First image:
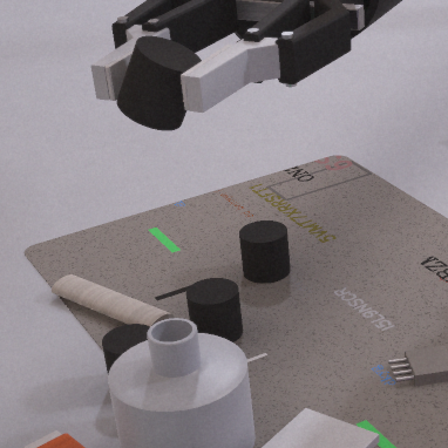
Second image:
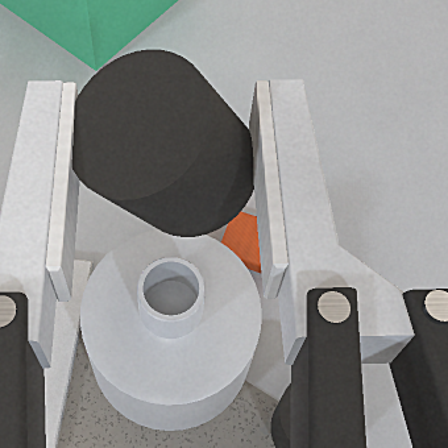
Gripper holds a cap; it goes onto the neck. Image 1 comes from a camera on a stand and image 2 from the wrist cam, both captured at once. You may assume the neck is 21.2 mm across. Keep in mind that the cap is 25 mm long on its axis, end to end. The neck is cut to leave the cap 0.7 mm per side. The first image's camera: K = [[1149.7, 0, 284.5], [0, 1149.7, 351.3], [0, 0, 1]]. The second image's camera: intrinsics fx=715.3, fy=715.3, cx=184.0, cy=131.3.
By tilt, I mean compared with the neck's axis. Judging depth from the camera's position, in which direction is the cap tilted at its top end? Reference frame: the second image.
Toward the camera's position

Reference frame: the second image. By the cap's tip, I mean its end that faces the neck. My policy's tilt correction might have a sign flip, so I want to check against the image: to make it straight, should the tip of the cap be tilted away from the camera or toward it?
The tip should be tilted toward the camera.

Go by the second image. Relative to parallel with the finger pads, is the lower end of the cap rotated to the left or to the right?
right

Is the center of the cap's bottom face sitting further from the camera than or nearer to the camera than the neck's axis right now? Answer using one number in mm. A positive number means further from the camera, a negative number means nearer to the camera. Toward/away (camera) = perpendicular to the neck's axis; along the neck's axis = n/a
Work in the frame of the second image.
-11.8

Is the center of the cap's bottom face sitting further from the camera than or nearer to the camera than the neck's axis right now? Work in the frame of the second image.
nearer

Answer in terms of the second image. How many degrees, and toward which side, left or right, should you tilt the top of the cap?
23.5 degrees, right

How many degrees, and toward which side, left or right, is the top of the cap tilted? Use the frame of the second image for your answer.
23.5 degrees, left

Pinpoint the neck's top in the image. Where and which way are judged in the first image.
[171, 330]

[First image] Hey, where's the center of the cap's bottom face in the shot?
[149, 112]

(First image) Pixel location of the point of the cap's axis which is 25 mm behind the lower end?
[169, 54]

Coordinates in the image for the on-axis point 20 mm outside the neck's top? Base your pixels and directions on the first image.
[165, 289]

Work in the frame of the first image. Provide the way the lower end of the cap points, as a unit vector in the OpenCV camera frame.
[-0.37, 0.75, 0.55]

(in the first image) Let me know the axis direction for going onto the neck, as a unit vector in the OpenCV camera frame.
[0.07, 0.83, 0.55]

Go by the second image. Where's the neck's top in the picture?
[171, 287]

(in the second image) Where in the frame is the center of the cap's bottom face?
[194, 170]

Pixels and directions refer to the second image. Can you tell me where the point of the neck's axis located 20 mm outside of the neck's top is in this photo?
[171, 261]

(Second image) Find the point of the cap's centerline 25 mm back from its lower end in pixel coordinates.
[136, 122]

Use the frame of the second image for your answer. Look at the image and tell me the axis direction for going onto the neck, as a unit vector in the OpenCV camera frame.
[-0.02, 0.55, 0.83]

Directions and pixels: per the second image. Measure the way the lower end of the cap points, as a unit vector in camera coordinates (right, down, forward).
[0.39, 0.36, 0.85]

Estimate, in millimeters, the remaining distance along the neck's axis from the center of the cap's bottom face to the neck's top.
91.4 mm

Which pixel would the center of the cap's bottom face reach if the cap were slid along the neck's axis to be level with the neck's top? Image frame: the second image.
[185, 326]

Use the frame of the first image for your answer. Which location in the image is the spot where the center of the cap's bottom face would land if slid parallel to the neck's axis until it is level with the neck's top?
[178, 314]
